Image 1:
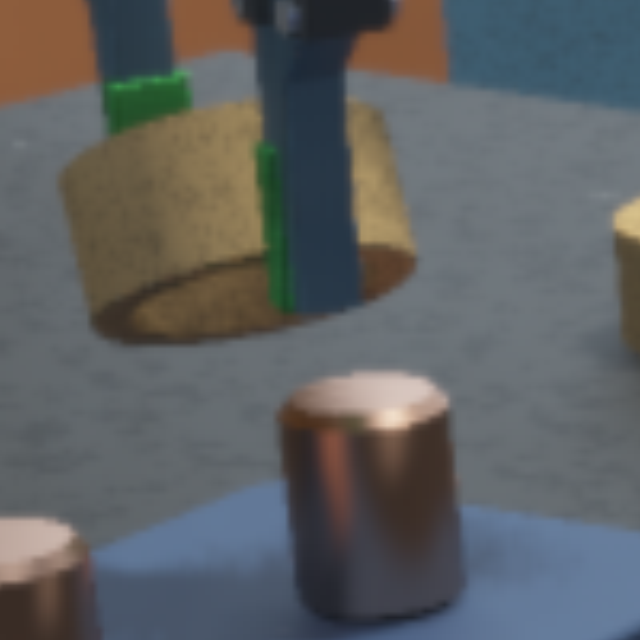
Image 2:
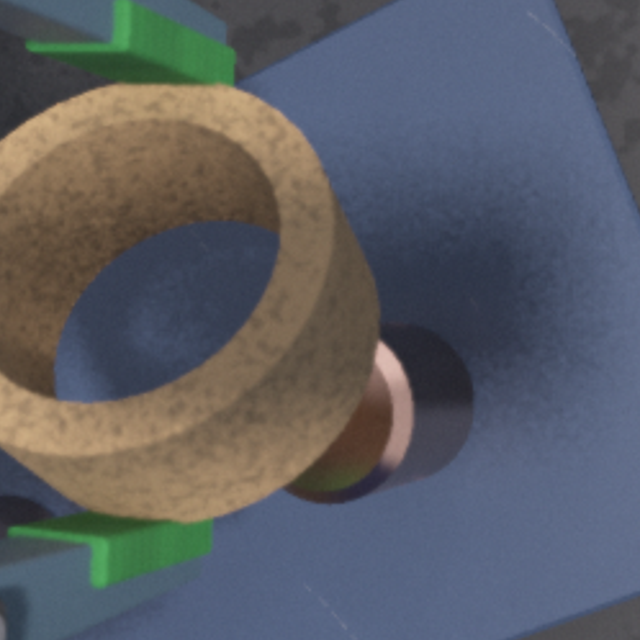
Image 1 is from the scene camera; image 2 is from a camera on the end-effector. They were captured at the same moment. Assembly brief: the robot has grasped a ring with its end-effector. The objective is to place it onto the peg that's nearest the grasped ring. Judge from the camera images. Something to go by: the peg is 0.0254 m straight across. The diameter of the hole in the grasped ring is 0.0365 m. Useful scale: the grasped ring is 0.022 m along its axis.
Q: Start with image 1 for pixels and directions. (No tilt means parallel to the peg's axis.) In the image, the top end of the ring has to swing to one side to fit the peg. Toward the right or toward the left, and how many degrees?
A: Toward the right, 7°
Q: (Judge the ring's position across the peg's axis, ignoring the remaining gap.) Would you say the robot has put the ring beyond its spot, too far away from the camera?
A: Yes
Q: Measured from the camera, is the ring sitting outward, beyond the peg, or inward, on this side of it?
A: Outward
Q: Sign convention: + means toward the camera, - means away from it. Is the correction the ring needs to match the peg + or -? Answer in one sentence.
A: The correction is +.
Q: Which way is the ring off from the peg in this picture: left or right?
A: left
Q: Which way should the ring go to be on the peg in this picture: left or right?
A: right
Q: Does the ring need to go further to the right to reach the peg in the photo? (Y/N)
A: Y
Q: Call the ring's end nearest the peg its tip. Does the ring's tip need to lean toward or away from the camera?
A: It needs to lean away from the camera.
